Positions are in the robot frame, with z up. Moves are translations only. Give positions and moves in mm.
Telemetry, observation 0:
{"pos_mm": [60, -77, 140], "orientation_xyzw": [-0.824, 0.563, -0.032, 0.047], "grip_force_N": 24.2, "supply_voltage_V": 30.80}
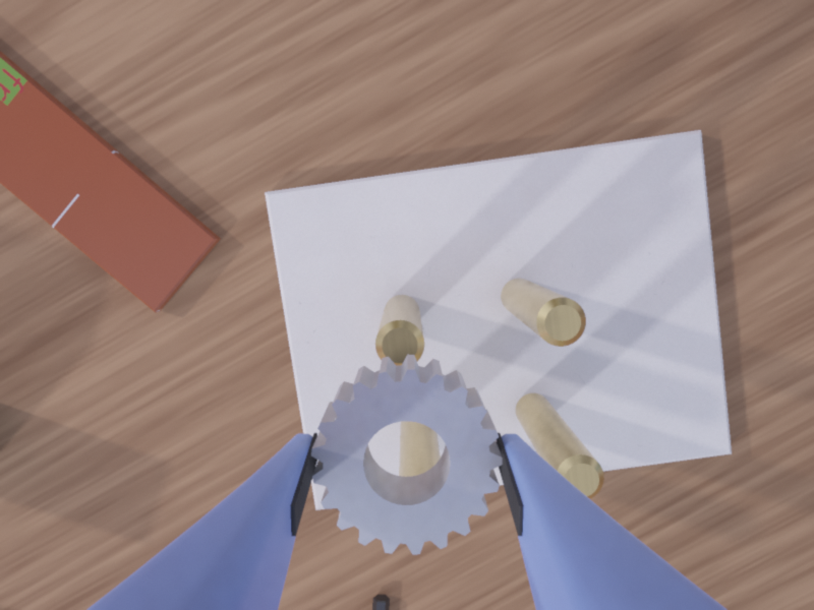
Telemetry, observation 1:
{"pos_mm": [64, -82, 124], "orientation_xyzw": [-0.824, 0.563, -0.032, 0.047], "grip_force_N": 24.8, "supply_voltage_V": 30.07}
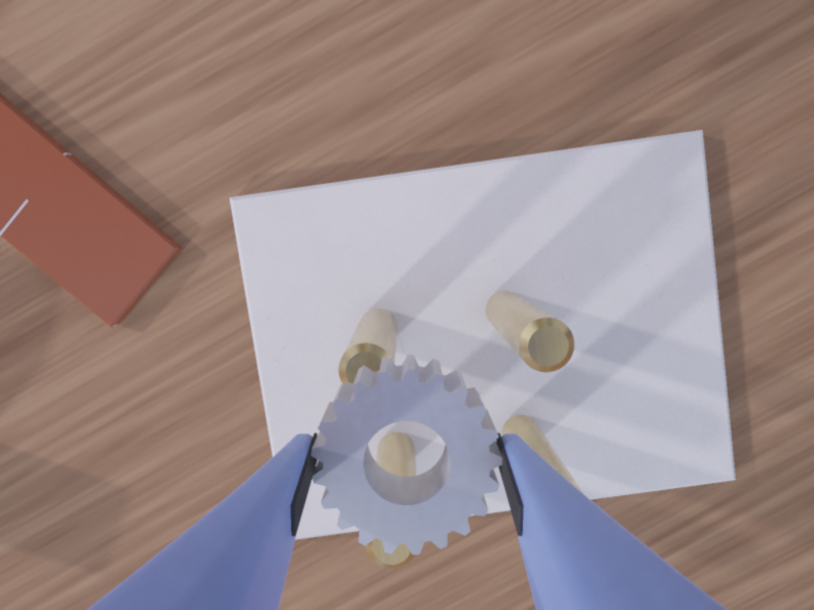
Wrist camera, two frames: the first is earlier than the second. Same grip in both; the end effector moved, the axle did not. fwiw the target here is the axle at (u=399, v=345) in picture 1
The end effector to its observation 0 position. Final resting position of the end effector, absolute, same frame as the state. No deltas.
[60, -77, 140]
